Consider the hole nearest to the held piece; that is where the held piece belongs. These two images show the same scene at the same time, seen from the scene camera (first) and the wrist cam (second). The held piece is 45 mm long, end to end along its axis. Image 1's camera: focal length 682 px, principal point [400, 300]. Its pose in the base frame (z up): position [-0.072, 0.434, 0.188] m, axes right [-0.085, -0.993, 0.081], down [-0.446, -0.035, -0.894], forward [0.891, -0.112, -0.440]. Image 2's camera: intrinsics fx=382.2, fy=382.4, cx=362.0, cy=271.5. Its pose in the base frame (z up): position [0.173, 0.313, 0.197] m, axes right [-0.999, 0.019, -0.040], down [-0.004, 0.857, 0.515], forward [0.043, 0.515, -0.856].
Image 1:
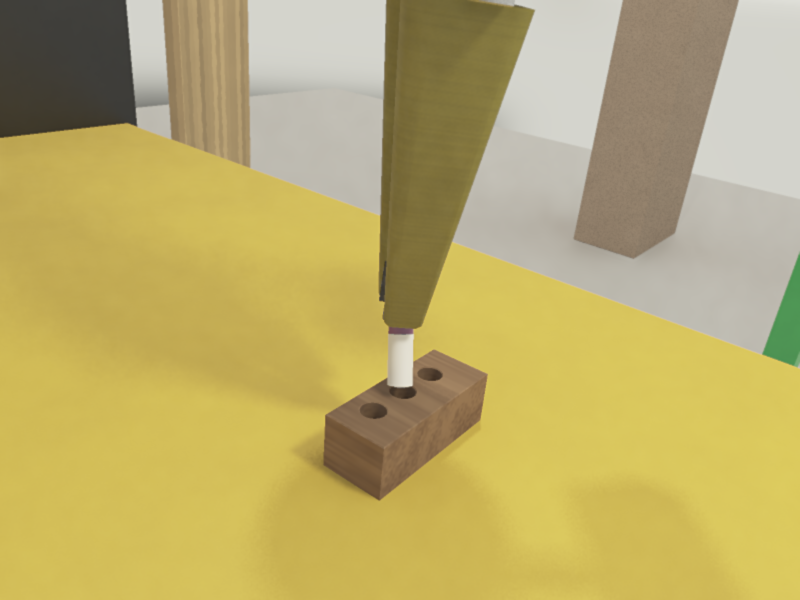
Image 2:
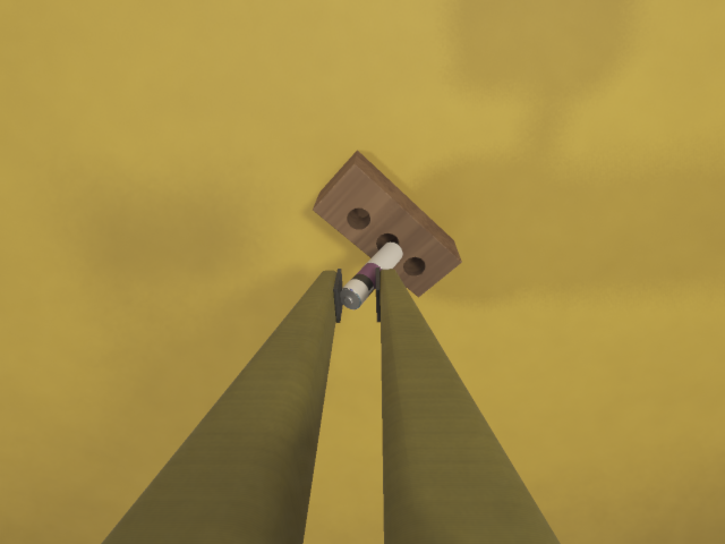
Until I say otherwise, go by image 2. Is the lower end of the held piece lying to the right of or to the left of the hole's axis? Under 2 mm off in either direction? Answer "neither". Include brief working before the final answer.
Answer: Tip at [392, 251], hole at [387, 244]
Gap along the axis ≈ 4.4 mm
Pushed straight in, it lands at [392, 247]
Its miss has a component of 5.0 px to the right
Scale that way ≈ 2.01 px/mm
Offset = 5.0 / 2.01 = 2.5 mm
Answer: Right
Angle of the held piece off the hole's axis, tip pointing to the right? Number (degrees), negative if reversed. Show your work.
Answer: Tip at [392, 251]
30 mm back along its center line: [365, 282]
If it were straight, that would be at [394, 284]
The difference has a component of 29.9 px to the left
At about 2.34 px/mm, that's 29.9 / 2.34 = 12.8 mm
Its back end leans asin(12.8 / 30) = 25° that way, so its tip points to the right
Answer: 25
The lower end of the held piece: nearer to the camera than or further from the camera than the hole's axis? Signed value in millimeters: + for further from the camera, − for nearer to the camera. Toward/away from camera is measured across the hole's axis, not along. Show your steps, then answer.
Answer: Image 2: tip at [392, 251], hole at [387, 244]
Image 1: tip at [399, 385], hole at [402, 390]
Let g be the gap along the axis, d the offset away from image 2's camera, and s the offset to the right in image 2
s ≈ 2.5 mm
In image 2 it looks 3.8 mm out along the axis: 0.45 g + 0.89 d - 0.01 s = 3.8
In image 1 it looks 2.0 mm out along the axis: 0.83 g - 0.11 d - 0.54 s = 2.0
Solving: g = 4.3 mm, d = 2.1 mm
Answer: 2.1
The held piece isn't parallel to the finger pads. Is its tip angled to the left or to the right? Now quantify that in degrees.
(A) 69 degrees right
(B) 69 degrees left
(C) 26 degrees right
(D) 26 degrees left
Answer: C
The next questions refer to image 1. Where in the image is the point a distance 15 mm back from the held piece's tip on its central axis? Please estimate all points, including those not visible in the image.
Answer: [400, 349]
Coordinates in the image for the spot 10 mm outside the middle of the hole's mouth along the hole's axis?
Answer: [404, 370]
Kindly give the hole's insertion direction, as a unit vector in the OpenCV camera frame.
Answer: [-0.08, 0.89, 0.44]
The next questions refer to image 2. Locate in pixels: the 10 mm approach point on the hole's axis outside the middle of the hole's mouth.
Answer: [387, 253]
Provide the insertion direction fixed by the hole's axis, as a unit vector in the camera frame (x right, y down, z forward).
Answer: [0.04, -0.51, 0.86]
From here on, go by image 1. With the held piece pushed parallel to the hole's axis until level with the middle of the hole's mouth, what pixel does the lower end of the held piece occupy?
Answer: [399, 394]
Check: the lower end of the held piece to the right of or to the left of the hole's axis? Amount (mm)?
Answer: Left, 1.5 mm
